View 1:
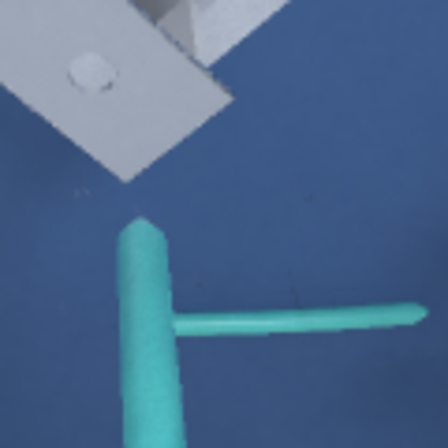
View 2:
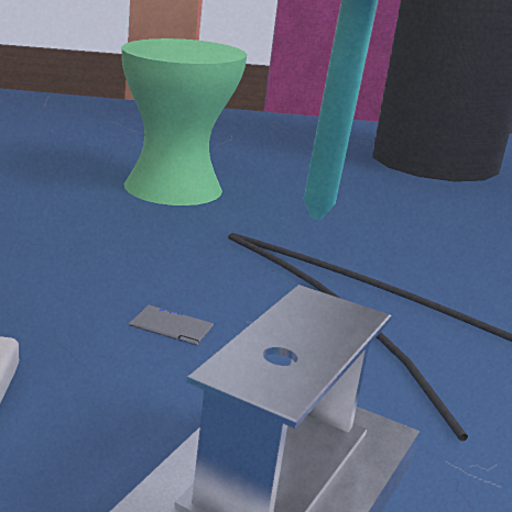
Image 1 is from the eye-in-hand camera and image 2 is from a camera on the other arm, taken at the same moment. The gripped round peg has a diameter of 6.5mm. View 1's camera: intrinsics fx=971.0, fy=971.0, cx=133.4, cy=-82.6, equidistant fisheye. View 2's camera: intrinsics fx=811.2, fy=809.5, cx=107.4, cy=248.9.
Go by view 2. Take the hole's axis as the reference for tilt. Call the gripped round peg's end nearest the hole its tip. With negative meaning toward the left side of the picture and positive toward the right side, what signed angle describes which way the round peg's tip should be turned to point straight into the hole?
+2°

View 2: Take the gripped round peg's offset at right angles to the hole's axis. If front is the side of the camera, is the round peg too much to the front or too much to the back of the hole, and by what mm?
Too much to the front, 6.6 mm.

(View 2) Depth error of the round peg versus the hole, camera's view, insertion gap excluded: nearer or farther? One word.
nearer

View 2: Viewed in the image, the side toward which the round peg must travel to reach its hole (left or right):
Left

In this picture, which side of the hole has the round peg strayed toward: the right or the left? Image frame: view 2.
It has strayed toward the right.
